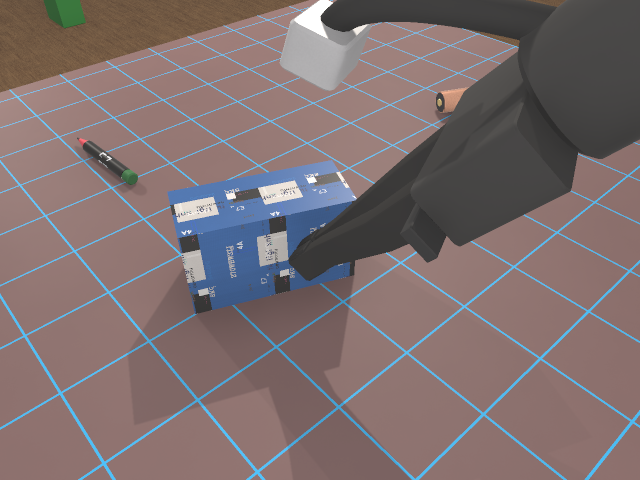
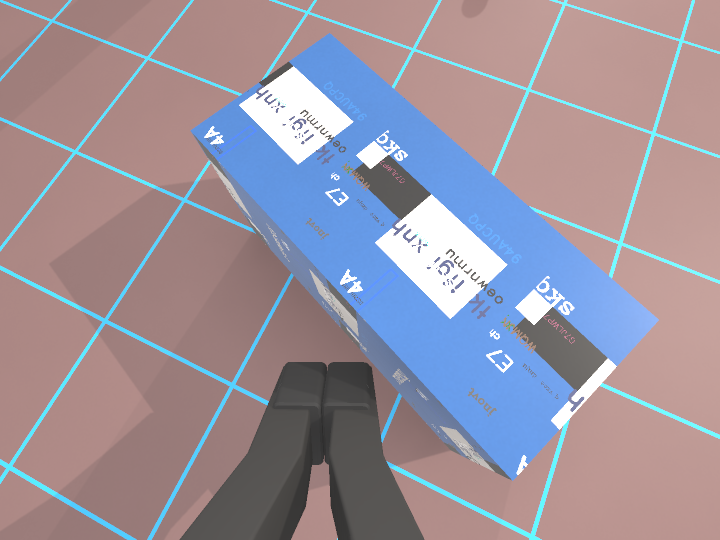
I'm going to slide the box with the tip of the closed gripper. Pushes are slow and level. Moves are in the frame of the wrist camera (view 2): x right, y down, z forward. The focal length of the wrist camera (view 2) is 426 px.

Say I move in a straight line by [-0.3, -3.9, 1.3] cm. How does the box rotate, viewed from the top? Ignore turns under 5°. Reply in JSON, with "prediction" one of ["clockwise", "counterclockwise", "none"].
{"prediction": "clockwise"}

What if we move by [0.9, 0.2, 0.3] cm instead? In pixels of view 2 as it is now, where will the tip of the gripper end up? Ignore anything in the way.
[363, 395]
